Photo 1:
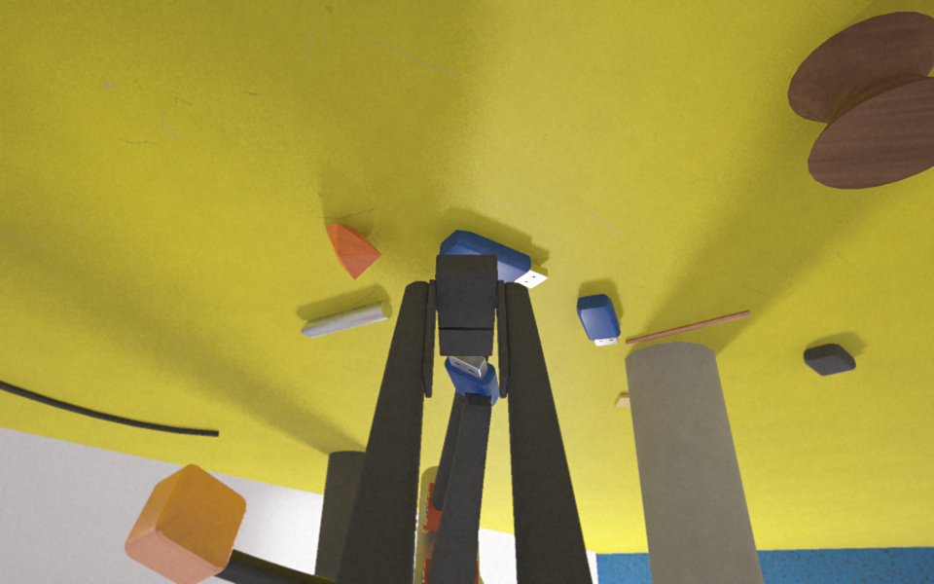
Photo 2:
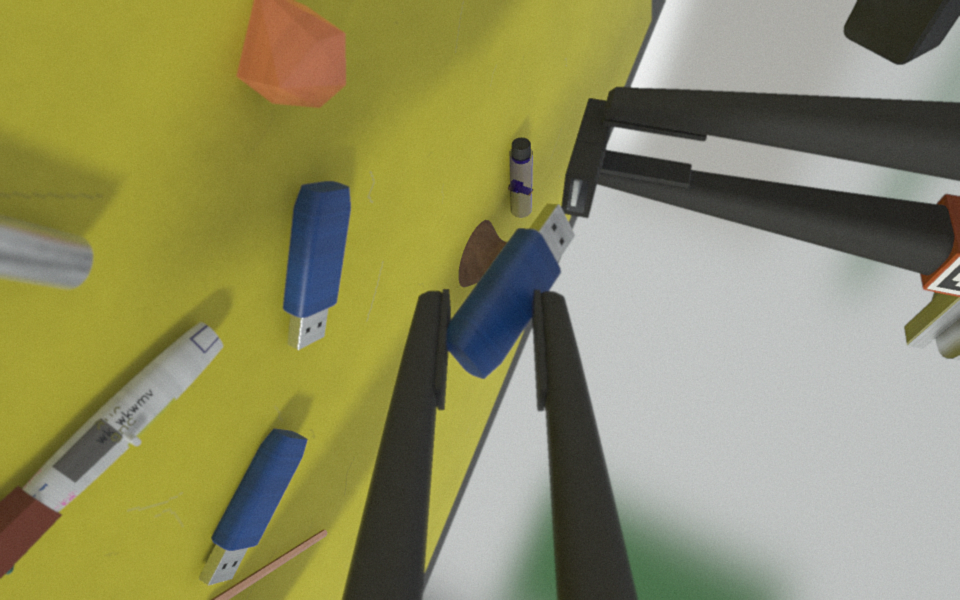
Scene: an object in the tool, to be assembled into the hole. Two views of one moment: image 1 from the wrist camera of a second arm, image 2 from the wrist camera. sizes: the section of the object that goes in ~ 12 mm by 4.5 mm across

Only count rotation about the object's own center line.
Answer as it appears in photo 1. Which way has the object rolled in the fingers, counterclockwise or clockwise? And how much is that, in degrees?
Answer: 33° clockwise
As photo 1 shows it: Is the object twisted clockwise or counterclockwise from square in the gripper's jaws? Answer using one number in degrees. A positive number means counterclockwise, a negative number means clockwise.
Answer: -33
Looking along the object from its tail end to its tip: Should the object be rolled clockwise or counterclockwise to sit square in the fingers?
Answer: clockwise
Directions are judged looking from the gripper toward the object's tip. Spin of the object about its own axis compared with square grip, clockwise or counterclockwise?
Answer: counterclockwise
